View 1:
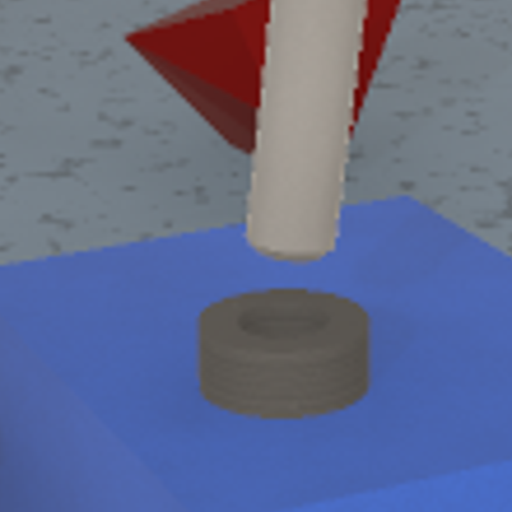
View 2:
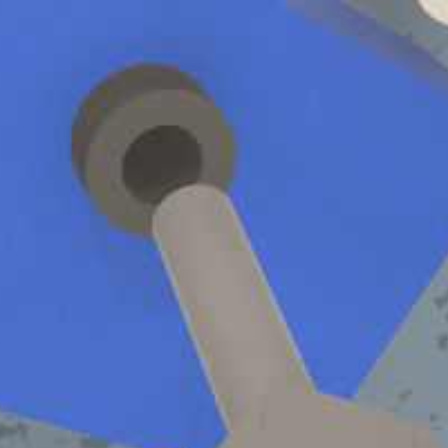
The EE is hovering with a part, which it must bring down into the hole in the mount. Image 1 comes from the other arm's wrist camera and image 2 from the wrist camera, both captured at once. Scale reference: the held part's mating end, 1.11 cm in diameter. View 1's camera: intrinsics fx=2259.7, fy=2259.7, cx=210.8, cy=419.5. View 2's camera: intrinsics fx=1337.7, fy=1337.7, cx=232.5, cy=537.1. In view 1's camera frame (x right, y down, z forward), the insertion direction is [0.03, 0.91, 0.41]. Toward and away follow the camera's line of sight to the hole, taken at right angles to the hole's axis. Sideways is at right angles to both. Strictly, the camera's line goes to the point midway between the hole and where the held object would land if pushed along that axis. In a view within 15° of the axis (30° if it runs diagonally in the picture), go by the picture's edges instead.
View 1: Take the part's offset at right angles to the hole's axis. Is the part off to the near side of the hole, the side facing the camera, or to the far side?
far
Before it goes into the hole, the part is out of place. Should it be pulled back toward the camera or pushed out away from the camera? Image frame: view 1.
Pulled back
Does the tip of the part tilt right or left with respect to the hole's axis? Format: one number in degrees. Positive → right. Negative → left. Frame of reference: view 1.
-7.4
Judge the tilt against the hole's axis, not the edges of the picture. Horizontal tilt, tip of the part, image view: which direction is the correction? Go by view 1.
Right
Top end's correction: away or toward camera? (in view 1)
toward
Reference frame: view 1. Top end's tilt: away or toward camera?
away
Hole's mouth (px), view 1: (283, 319)
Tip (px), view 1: (288, 252)
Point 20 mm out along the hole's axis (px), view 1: (280, 163)
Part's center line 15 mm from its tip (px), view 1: (302, 133)
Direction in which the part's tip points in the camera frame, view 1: [-0.10, 0.93, 0.36]
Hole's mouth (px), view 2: (162, 166)
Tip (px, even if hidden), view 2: (190, 214)
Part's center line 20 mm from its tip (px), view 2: (229, 308)
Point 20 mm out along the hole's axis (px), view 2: (210, 236)
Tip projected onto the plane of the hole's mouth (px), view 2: (173, 189)
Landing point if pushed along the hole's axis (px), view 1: (289, 308)
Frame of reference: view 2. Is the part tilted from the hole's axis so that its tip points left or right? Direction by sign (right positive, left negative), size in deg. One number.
7.1
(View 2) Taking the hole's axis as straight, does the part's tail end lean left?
Yes
